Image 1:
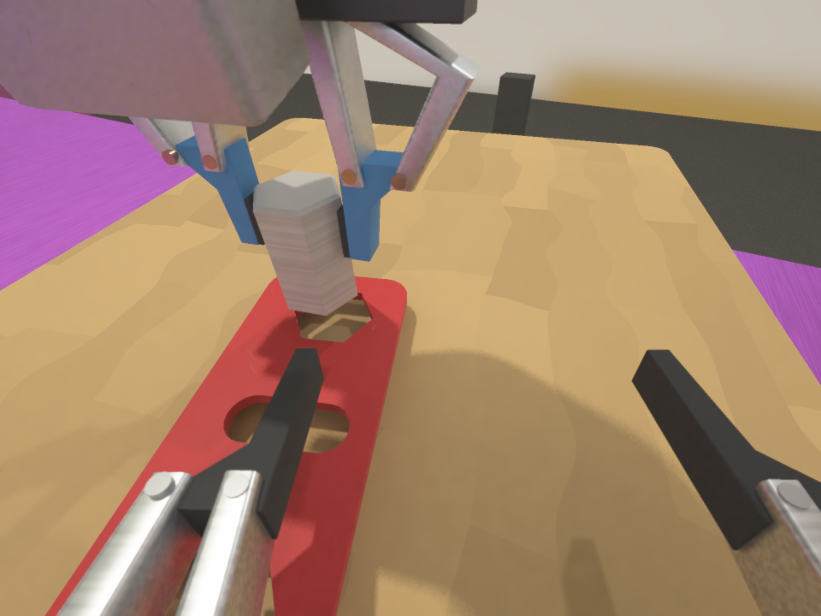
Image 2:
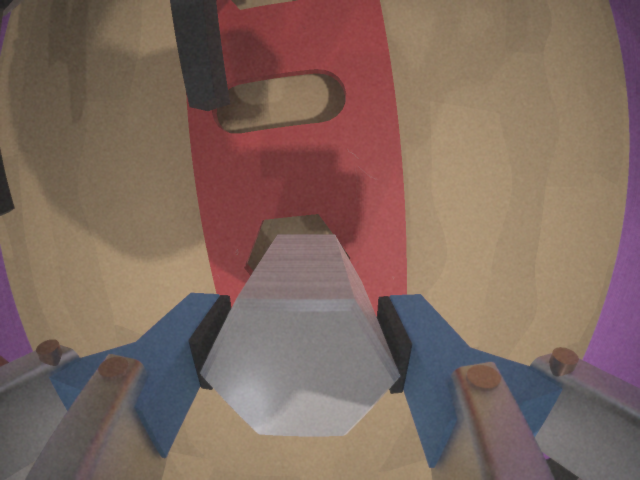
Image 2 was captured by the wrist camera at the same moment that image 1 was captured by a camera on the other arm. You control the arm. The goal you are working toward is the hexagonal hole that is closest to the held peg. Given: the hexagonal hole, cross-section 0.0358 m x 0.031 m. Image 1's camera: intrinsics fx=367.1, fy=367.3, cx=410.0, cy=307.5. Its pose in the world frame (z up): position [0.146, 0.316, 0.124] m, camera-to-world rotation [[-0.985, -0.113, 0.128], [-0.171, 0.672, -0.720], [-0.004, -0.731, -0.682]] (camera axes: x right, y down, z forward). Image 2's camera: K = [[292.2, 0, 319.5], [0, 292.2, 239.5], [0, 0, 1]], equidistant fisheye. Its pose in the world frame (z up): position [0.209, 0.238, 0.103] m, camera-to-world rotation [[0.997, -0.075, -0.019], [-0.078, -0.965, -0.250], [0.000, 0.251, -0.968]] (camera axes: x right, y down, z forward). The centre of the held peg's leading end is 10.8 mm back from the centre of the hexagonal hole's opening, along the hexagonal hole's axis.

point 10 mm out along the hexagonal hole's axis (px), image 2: (293, 274)

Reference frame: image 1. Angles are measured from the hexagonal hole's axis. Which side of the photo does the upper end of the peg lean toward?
The left.

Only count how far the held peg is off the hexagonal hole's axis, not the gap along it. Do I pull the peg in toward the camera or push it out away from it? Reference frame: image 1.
Pull it in toward the camera, 3 mm.

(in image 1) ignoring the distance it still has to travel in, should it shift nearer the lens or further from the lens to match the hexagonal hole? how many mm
nearer the lens, 3 mm
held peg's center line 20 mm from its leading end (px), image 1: (312, 253)

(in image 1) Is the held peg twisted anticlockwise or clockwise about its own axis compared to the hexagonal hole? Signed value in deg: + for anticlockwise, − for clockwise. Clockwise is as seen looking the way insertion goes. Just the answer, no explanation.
-6
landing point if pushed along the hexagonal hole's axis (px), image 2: (308, 267)
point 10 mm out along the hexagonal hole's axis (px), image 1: (329, 296)
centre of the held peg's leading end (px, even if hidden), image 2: (306, 280)
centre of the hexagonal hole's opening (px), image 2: (296, 263)
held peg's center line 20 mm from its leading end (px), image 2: (304, 310)
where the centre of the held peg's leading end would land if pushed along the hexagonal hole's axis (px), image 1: (326, 310)
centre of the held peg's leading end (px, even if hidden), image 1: (322, 291)

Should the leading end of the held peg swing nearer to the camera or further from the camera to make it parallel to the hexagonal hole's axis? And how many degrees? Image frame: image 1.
1° nearer
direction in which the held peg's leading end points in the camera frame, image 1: [0.02, 0.71, 0.71]
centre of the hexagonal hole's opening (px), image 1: (333, 314)

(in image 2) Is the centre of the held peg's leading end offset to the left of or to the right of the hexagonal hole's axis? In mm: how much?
4 mm right

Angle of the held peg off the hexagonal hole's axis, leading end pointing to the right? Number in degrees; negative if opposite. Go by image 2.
0
